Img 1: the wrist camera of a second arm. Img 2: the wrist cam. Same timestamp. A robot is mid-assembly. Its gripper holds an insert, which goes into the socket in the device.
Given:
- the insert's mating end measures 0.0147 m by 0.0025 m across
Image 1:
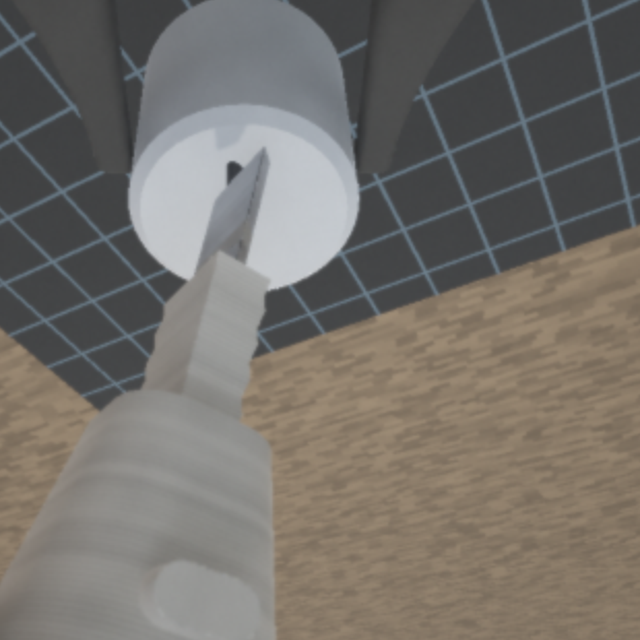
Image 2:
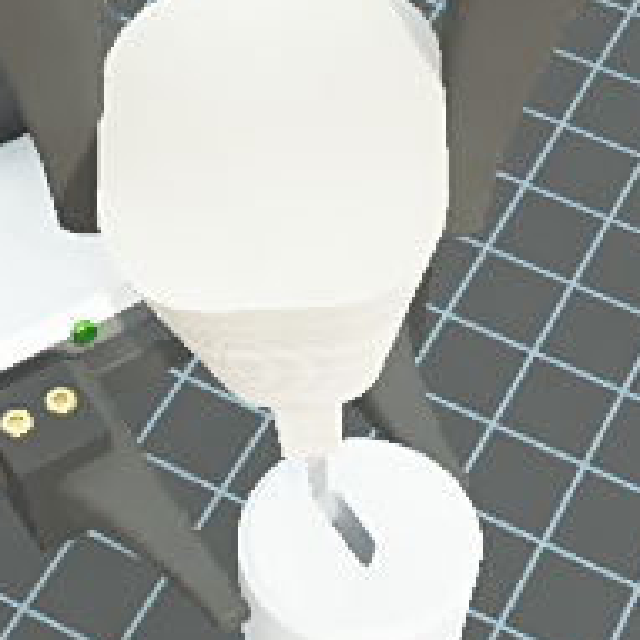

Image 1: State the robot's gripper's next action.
Swing the insert's back end 11 deg to the right and 8 deg toward the viewer, pivoting on its tip. Turn it 31 deg anticlockwise, as seen from its back end. Move the insert 1.0 mm to the left and 9.4 mm away from the viewer. Then push it straight in.
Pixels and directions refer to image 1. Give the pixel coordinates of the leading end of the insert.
(245, 177)
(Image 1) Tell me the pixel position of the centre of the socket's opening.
(239, 203)
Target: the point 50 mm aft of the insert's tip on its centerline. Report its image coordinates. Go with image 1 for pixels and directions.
(169, 470)
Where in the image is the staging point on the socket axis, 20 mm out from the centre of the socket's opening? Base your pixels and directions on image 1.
(238, 288)
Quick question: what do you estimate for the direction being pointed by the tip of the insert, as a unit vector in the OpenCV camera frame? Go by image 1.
[0.19, -0.86, 0.48]
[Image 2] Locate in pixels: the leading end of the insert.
(320, 458)
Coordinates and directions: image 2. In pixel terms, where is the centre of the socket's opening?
(346, 523)
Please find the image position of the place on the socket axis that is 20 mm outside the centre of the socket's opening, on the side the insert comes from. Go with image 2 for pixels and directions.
(352, 452)
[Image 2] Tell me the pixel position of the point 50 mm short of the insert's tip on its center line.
(297, 309)
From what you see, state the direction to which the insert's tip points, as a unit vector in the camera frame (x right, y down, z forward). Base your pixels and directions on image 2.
[0.09, 0.21, 0.97]
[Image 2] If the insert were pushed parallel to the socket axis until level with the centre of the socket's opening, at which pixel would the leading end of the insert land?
(319, 478)
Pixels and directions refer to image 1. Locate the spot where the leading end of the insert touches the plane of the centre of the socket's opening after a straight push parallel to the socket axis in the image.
(245, 154)
